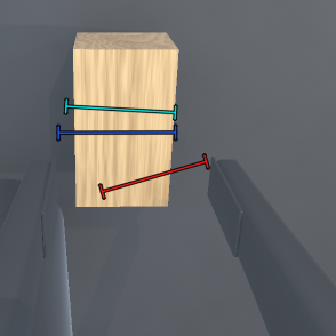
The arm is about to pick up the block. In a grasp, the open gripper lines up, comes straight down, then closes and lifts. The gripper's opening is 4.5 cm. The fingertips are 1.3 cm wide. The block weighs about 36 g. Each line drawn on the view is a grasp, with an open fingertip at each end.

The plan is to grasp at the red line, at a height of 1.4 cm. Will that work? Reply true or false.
false
